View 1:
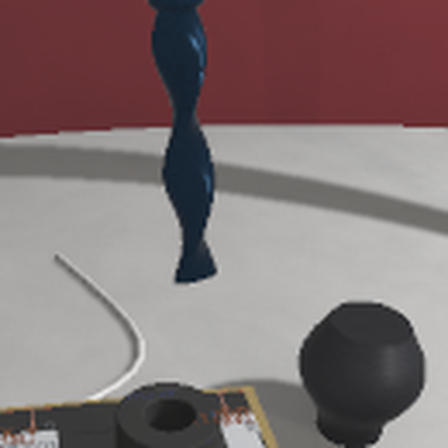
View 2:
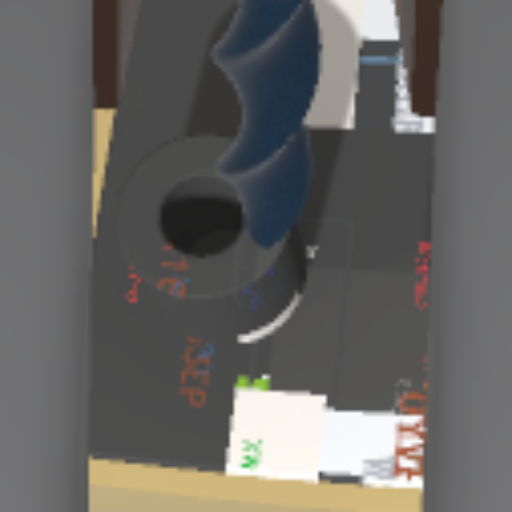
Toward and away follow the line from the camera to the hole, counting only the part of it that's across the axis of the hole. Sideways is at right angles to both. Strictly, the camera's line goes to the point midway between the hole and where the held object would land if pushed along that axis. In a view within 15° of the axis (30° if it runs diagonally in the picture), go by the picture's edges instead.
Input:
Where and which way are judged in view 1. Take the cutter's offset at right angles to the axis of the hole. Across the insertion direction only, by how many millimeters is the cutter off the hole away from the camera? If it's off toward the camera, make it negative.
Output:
+14.1 mm
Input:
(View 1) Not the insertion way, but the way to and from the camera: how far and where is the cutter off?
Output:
14.1 mm too far from the camera
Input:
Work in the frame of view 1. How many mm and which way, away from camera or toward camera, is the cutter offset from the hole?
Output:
14.1 mm away from the camera.
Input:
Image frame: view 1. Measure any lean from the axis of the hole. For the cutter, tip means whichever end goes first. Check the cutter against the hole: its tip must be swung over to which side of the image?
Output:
Left
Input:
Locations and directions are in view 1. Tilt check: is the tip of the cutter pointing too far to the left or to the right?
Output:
right
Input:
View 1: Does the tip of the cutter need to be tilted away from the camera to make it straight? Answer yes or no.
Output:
yes
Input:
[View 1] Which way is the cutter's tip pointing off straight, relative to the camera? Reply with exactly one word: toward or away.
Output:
toward
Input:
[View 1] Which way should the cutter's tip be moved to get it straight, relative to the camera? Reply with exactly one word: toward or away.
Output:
away
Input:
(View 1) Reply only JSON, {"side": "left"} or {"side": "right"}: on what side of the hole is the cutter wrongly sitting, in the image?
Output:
{"side": "right"}
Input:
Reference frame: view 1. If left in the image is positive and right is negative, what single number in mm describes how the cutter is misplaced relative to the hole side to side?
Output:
-4.7 mm
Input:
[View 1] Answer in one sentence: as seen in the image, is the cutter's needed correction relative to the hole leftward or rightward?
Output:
Its needed correction is leftward.
